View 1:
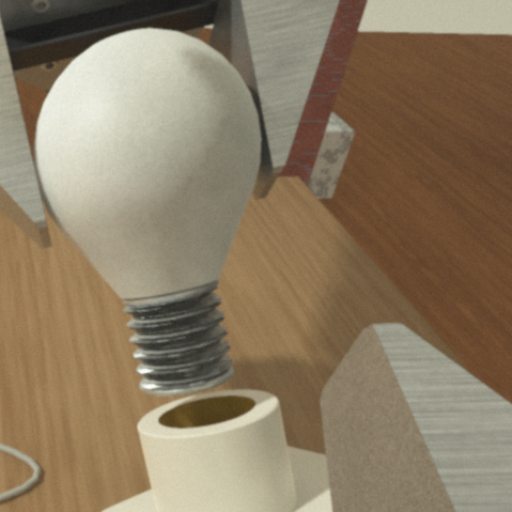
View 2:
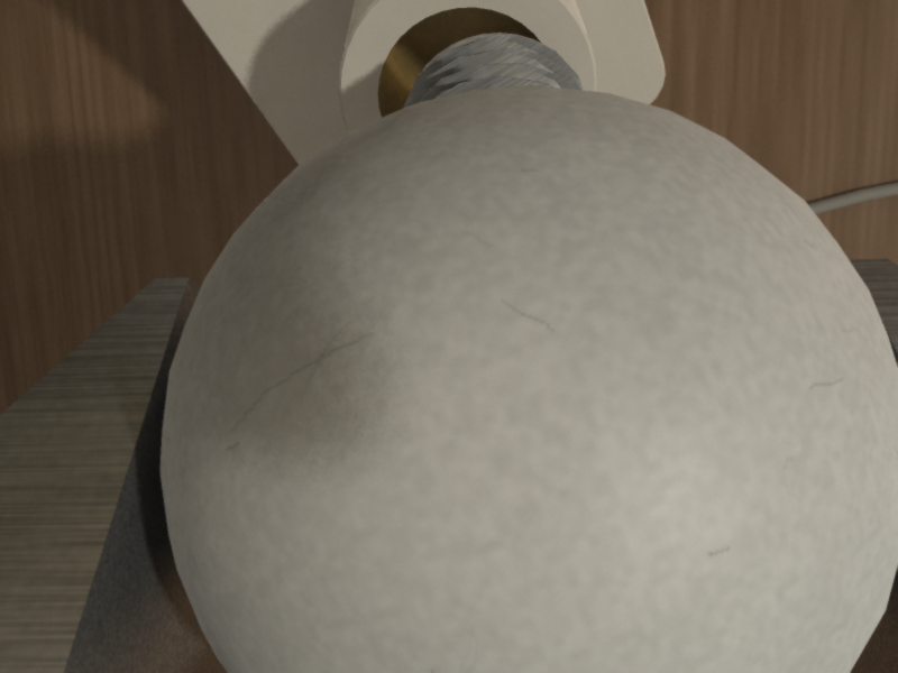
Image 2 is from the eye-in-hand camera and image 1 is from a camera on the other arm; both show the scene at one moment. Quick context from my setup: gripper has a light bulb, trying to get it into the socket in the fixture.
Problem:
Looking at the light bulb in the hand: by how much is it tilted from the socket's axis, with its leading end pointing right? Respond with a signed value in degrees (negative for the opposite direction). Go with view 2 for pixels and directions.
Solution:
+1
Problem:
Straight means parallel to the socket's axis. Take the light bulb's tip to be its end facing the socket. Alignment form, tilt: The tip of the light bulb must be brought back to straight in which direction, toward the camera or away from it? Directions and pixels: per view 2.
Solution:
The tip must be brought back 2° toward the camera.
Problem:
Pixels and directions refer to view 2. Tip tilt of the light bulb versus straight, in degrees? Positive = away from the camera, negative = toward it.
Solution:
+2°
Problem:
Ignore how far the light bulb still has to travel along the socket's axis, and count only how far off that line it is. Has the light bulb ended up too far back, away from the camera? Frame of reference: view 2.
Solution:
No
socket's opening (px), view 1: (205, 411)
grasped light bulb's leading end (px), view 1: (186, 382)
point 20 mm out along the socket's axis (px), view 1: (191, 340)
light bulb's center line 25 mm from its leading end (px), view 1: (169, 290)
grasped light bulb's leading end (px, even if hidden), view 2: (494, 122)
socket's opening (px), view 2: (467, 98)
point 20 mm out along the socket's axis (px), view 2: (471, 168)
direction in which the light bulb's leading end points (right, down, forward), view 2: [0.01, -0.65, 0.76]
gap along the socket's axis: 9 mm
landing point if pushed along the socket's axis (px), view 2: (491, 91)
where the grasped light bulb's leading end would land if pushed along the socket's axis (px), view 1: (193, 415)
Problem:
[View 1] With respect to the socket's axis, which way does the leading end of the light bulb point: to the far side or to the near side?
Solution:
far side
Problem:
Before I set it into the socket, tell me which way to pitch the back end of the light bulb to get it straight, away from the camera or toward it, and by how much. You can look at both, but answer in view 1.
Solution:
Away from the camera by 2°
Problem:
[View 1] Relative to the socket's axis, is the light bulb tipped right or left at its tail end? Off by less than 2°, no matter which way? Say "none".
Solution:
none
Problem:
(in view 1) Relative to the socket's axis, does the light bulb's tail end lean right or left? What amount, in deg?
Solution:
1° right
